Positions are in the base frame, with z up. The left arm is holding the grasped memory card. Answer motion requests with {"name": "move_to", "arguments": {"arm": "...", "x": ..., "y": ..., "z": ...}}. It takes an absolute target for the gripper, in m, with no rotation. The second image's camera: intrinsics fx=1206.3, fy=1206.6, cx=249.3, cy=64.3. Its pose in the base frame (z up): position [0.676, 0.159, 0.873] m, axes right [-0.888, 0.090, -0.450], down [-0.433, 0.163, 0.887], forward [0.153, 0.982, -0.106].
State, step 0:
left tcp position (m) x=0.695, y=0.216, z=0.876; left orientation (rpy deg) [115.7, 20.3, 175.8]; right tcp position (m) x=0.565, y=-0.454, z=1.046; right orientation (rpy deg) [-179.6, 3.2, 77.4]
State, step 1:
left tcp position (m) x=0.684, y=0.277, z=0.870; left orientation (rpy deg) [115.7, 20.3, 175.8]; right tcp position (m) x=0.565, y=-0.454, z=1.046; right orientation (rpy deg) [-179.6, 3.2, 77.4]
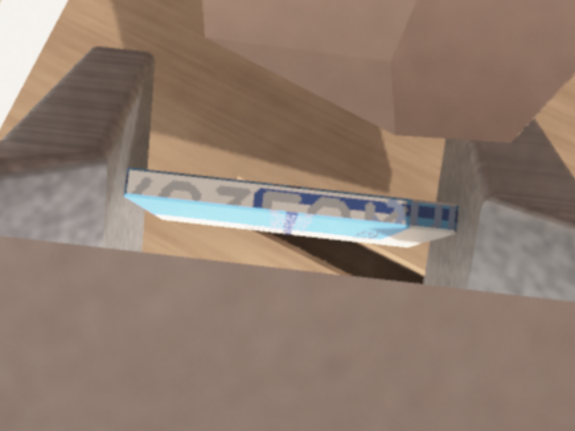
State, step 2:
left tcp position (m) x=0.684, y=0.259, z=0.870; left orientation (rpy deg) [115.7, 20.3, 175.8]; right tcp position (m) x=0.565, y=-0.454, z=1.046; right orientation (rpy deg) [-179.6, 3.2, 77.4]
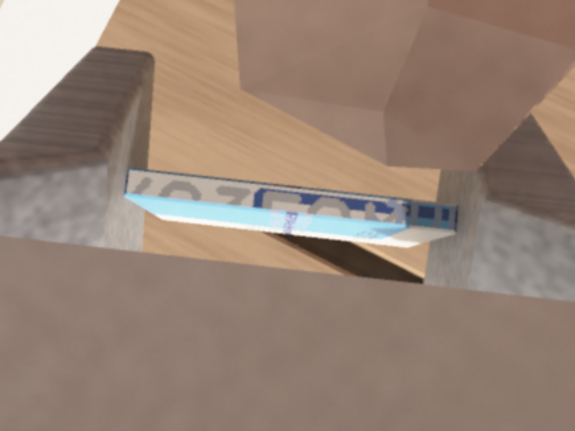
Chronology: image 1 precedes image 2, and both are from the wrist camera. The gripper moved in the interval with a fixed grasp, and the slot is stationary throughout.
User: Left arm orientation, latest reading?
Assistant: [115.7, 20.3, 175.8]
